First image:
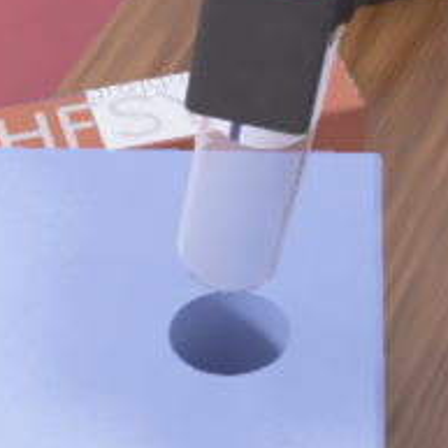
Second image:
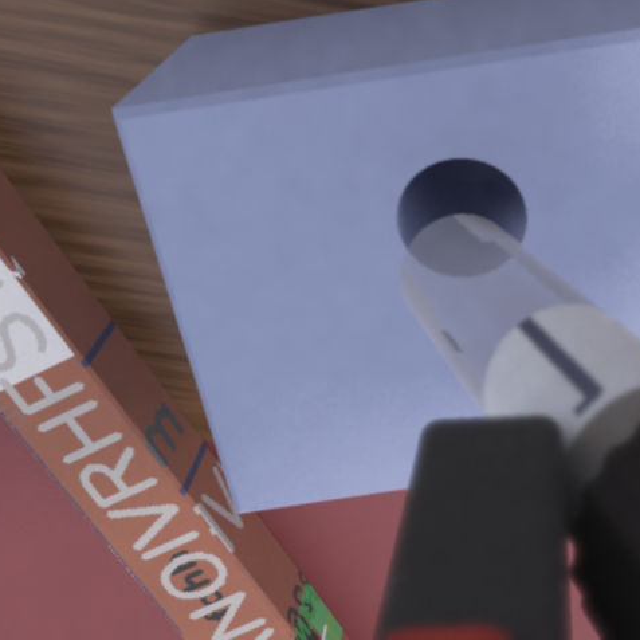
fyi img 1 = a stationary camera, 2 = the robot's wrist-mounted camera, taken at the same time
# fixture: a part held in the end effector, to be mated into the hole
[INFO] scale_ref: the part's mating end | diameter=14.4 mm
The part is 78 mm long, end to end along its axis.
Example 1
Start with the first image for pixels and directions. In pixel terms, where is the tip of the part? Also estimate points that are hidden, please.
(229, 250)

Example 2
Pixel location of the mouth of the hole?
(229, 332)

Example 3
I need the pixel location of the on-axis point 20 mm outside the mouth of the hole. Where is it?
(227, 226)

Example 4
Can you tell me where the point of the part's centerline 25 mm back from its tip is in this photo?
(250, 155)

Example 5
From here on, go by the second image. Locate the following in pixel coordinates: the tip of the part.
(458, 271)

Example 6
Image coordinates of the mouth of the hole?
(462, 218)

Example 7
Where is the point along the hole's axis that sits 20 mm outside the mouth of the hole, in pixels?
(453, 288)

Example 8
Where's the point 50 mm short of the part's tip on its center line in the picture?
(613, 437)

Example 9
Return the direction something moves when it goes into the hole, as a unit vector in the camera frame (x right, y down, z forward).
[-0.04, -0.35, 0.93]

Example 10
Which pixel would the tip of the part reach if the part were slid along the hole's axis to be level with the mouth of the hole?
(464, 217)

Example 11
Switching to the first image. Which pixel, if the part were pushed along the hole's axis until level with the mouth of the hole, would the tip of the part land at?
(230, 333)

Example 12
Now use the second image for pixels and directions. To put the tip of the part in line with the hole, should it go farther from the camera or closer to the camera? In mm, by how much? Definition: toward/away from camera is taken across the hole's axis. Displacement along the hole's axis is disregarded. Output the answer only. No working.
Farther, 0.2 mm

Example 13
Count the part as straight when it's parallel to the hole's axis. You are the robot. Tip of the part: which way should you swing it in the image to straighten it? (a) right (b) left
a

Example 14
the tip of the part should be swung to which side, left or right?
right

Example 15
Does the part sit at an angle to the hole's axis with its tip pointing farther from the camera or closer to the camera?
Farther

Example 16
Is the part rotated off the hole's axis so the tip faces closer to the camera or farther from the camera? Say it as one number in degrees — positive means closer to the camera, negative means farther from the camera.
-13.1

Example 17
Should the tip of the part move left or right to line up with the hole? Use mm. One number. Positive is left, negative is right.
0.3

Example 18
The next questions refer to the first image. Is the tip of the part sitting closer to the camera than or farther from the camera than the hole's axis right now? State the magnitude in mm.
Closer, 0.3 mm
